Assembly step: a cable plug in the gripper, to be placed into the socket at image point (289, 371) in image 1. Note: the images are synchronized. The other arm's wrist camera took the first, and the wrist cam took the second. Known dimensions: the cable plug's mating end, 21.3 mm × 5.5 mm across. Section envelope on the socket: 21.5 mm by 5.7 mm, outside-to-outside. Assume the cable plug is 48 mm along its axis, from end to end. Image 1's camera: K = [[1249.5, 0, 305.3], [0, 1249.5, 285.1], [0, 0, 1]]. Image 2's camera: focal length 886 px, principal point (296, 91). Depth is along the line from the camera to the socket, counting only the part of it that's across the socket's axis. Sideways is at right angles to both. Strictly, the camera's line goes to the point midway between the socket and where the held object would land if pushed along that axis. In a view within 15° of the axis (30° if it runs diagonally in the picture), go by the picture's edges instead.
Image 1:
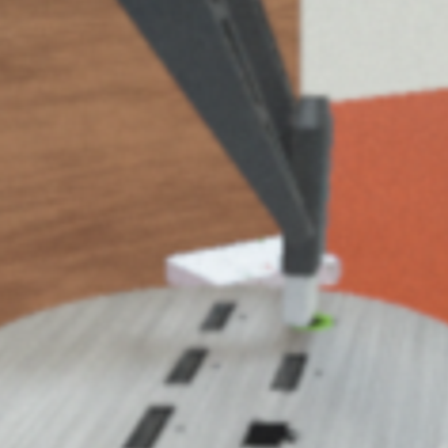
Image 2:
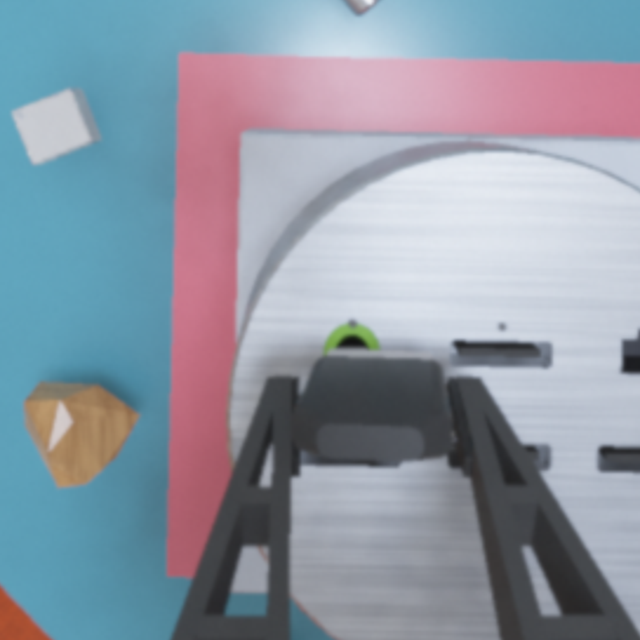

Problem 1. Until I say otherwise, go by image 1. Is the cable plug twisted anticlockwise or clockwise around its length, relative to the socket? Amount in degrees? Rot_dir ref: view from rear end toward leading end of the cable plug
1.3 degrees anticlockwise
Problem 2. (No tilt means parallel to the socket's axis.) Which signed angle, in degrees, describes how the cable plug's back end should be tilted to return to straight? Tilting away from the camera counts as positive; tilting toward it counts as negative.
-6.9°
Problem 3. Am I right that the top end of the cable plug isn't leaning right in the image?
No
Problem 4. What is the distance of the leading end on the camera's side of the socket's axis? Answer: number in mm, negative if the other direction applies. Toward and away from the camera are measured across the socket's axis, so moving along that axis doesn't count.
-25.4
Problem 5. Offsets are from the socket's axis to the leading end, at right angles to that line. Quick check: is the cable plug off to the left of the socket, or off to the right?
It's off to the right.
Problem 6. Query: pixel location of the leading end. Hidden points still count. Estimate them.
(299, 315)
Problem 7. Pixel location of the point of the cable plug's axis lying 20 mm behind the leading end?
(305, 225)
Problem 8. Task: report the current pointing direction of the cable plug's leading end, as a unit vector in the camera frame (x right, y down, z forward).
[-0.07, 0.98, 0.19]
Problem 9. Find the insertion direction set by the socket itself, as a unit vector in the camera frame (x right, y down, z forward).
[-0.01, 0.95, 0.30]
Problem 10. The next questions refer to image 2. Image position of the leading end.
(379, 363)
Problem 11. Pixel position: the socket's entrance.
(501, 354)
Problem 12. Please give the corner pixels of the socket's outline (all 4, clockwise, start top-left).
(449, 339), (553, 341), (553, 369), (449, 366)
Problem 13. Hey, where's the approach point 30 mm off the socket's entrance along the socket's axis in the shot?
(541, 402)
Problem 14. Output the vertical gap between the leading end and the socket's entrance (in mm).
3.3
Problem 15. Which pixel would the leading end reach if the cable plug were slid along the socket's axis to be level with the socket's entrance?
(378, 359)
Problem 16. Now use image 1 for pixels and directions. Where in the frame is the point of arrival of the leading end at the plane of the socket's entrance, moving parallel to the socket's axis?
(299, 329)
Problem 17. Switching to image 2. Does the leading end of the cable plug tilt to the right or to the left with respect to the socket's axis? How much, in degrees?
5.0 degrees right
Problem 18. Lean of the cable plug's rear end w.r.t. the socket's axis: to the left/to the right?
left
